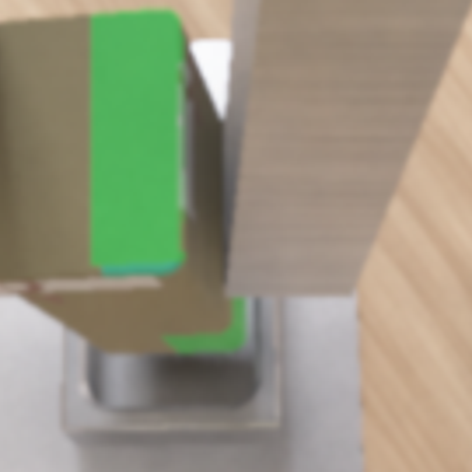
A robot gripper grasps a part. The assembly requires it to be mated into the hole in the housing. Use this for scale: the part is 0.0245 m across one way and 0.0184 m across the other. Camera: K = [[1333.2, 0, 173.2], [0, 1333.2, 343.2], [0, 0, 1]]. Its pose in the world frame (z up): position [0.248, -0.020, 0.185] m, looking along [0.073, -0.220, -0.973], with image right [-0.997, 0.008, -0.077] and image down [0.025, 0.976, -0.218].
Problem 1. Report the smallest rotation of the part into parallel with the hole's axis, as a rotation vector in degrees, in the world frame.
[4, -5, 0]
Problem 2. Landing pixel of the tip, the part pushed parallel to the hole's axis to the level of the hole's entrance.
(177, 277)
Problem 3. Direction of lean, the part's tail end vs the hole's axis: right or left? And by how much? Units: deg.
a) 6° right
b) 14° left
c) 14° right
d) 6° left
d
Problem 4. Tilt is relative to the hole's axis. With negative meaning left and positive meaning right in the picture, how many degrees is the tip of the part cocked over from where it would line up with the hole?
6°
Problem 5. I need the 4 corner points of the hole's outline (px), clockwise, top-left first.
(86, 199), (251, 194), (255, 402), (85, 406)
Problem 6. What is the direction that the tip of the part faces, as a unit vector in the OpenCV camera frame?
[0.17, 0.15, 0.97]
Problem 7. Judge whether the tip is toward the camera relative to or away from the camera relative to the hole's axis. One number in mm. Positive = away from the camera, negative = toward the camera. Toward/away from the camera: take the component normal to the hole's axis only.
2.5
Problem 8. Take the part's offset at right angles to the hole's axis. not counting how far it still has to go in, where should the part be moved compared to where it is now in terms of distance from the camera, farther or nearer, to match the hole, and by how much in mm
nearer, 2.5 mm
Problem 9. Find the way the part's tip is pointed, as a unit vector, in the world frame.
[-0.09, -0.07, -0.99]
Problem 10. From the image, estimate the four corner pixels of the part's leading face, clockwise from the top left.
(98, 164), (243, 155), (247, 350), (99, 356)
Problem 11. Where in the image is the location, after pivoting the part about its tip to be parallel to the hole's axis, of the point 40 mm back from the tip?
(138, 136)
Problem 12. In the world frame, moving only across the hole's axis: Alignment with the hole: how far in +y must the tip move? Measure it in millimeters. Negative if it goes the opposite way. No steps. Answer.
2.9
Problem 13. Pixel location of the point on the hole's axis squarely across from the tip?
(162, 278)
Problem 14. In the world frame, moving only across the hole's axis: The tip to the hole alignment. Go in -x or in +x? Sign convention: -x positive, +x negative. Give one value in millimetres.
-1.1
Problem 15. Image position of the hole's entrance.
(169, 299)
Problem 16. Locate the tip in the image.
(171, 255)
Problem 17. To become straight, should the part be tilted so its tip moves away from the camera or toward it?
It should be tilted so its tip moves toward the camera.
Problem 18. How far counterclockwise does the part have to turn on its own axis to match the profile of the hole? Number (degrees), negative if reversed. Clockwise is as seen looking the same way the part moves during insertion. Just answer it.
0
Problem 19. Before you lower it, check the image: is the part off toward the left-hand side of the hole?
No
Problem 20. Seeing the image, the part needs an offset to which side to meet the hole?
The left
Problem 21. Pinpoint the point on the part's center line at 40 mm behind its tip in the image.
(99, 166)
